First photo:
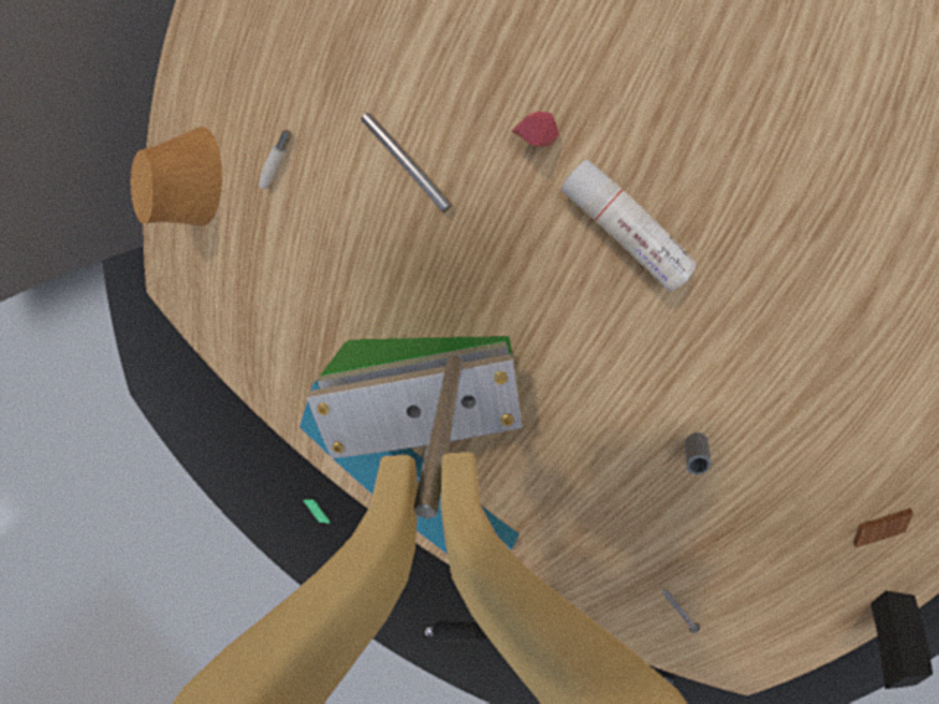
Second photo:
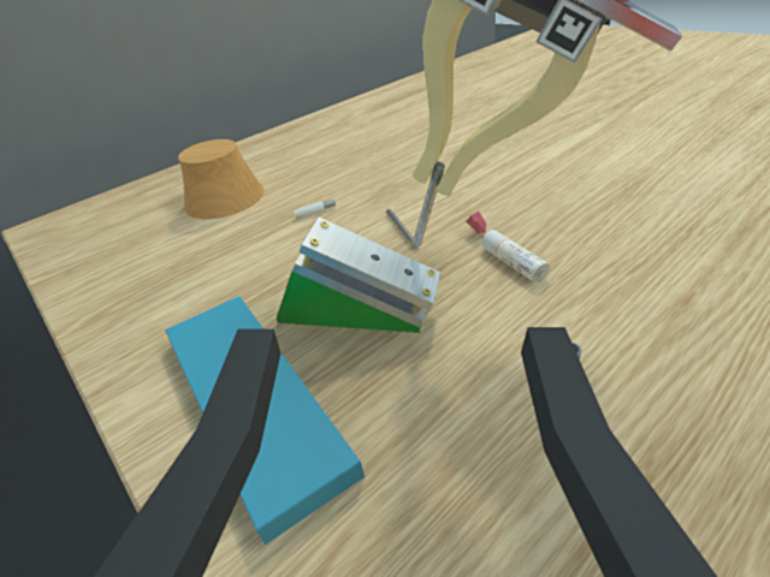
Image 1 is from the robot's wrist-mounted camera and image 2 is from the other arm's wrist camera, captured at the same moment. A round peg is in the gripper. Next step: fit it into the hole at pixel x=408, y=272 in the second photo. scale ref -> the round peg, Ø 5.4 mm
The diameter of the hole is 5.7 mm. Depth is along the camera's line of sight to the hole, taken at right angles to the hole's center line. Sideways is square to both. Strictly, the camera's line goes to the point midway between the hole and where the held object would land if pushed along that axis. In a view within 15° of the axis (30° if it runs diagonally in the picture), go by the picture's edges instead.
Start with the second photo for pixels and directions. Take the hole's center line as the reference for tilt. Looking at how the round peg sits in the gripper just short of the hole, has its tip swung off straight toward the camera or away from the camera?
Its tip has swung 12° away from the camera.

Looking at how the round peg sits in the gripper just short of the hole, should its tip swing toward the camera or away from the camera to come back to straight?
Its tip should swing 12° toward the camera.

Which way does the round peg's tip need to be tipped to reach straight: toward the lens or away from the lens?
Toward the lens, by 12°.

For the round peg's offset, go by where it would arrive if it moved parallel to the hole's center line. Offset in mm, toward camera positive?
-18.8 mm

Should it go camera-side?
Yes.

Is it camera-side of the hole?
No.

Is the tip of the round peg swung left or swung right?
It's swung right.

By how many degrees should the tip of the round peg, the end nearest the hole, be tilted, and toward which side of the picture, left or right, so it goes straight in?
8° to the left

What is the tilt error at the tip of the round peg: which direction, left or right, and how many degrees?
Right, 8°
